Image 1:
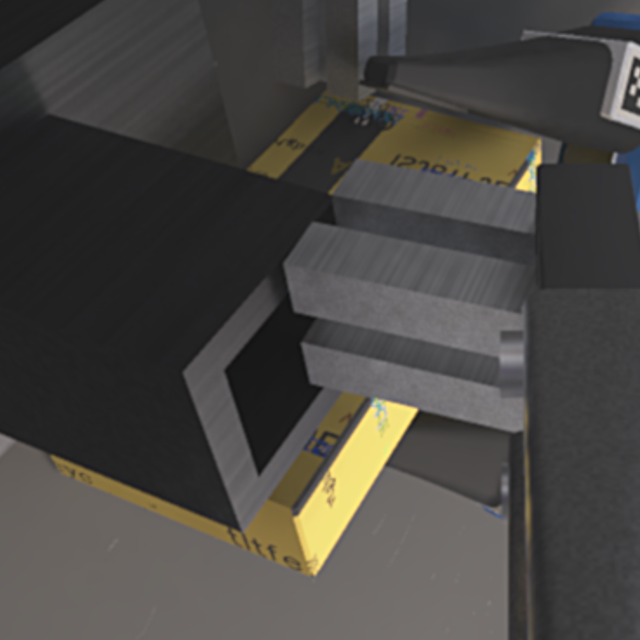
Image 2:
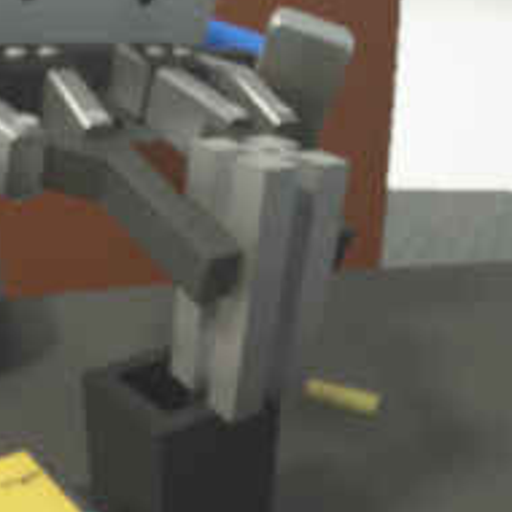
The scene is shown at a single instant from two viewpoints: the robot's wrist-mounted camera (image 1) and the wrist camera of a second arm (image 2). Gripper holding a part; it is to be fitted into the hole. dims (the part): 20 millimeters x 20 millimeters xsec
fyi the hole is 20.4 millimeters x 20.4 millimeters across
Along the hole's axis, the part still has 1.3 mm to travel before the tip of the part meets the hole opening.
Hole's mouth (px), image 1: (289, 366)
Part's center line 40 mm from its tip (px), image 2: (264, 195)
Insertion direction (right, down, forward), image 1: [-0.92, -0.28, 0.27]
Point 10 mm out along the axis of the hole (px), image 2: (179, 336)
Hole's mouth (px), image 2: (179, 380)
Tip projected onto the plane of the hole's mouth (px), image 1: (324, 268)
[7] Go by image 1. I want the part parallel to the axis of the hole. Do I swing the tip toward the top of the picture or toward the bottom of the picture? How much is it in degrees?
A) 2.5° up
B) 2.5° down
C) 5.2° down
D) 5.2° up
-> D
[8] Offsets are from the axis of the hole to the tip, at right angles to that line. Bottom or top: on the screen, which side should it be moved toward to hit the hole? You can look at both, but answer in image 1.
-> bottom
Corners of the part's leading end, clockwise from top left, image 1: (356, 158), (372, 277), (310, 383), (283, 263)
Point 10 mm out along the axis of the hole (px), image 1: (361, 391)
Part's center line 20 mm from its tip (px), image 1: (487, 304)
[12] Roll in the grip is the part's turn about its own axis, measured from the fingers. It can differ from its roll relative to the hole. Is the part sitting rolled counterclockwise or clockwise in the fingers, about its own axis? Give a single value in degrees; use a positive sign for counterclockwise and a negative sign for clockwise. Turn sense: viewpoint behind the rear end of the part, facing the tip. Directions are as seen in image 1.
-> 0.0
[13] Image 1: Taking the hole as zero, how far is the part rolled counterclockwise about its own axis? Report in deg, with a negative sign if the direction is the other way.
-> -0.5
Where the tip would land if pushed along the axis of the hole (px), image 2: (238, 388)
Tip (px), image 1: (333, 271)
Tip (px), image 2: (238, 383)
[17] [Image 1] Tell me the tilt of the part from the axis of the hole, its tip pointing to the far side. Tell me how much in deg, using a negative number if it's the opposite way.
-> -3.6
